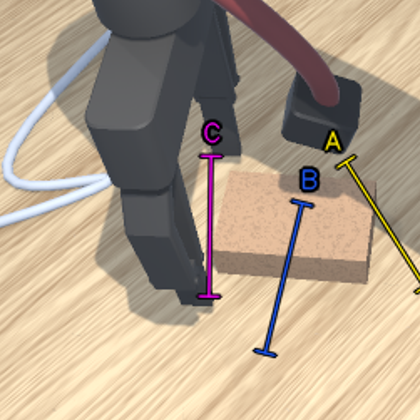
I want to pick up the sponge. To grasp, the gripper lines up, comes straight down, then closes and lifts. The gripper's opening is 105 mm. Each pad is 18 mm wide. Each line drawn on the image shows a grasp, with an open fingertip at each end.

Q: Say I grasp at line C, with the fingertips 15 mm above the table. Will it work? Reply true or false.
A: false
